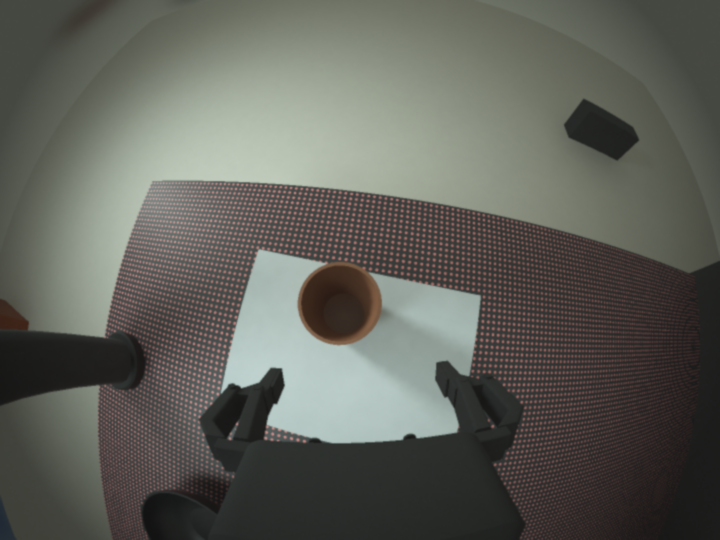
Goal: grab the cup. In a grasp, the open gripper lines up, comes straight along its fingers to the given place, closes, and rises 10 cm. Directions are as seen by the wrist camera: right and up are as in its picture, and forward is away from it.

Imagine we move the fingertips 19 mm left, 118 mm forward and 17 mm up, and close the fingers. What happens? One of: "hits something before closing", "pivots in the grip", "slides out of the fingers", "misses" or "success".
success

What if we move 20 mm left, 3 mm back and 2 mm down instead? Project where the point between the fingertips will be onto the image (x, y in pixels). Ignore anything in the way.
(326, 379)

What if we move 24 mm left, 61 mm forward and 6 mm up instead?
(330, 341)
